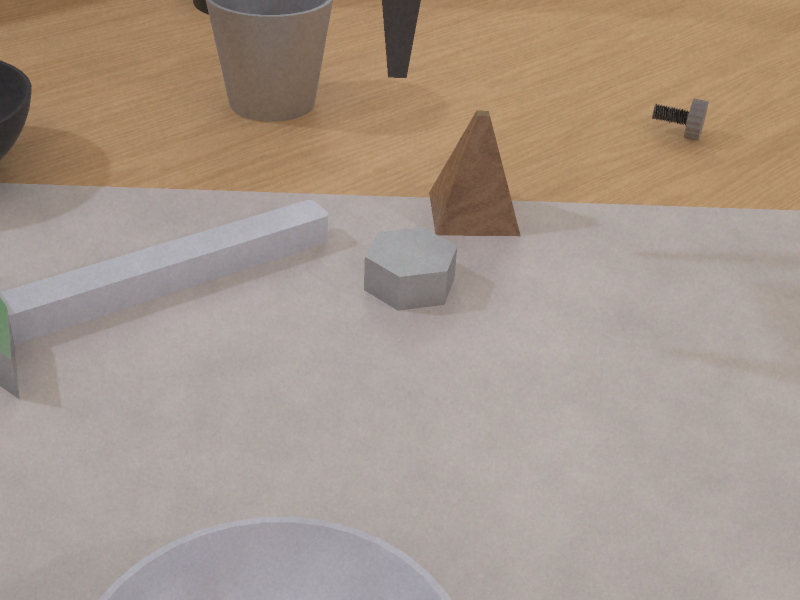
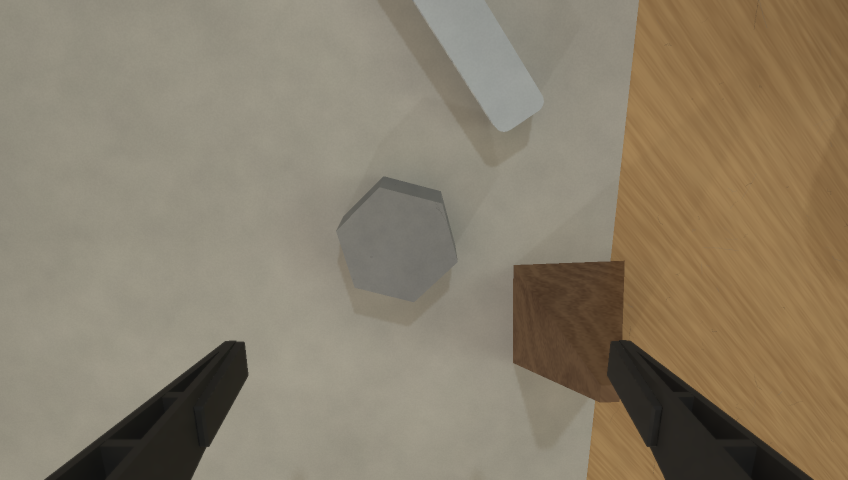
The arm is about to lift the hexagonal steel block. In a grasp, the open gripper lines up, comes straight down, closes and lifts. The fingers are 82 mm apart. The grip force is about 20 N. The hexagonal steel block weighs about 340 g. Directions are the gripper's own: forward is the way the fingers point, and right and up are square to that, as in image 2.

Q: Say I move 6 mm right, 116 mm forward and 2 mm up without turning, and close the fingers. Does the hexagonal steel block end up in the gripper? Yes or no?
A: No

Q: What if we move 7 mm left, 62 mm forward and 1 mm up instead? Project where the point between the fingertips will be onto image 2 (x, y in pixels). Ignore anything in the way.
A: [405, 261]

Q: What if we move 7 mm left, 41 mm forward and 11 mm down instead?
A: [402, 320]

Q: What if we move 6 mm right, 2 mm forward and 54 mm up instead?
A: [456, 115]

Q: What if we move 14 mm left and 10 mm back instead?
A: [359, 381]

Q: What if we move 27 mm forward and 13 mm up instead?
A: [427, 262]

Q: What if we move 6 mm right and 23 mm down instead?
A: [451, 442]

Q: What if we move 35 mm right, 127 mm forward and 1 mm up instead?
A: [506, 209]
